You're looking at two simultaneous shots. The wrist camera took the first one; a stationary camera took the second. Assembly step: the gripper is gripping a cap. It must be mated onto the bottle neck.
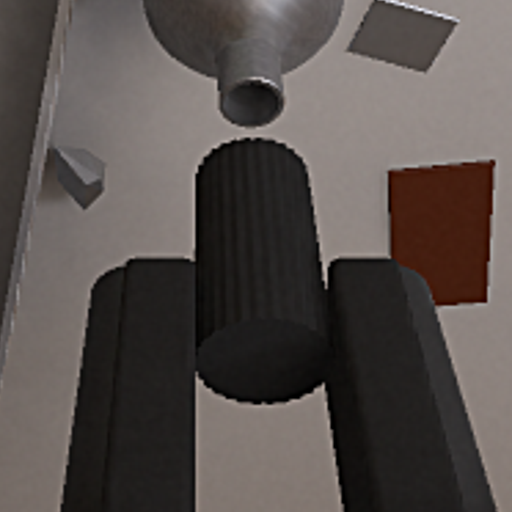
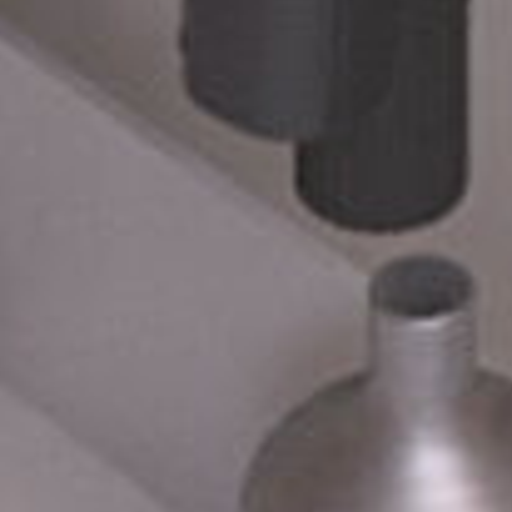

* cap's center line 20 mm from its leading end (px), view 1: (259, 288)

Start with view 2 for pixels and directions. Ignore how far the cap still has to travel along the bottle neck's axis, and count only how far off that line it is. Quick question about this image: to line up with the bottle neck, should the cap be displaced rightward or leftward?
It should be displaced rightward.

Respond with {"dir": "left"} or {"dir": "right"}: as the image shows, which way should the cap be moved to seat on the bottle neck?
{"dir": "right"}
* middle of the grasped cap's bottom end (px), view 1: (251, 179)
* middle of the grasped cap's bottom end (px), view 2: (381, 178)
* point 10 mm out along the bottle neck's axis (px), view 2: (420, 211)
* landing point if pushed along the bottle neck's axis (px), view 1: (248, 126)

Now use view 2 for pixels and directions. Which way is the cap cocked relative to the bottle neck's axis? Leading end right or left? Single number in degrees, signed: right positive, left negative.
-1
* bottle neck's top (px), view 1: (251, 104)

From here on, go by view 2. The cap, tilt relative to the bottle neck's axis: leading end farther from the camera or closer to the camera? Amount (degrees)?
1° farther
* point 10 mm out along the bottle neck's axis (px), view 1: (255, 147)
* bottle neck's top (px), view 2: (421, 287)

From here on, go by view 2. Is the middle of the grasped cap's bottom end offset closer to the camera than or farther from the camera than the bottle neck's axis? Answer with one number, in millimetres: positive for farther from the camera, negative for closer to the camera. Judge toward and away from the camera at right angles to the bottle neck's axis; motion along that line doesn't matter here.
3

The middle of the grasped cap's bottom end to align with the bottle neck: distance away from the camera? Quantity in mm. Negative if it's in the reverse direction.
-3
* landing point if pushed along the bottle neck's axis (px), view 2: (383, 267)
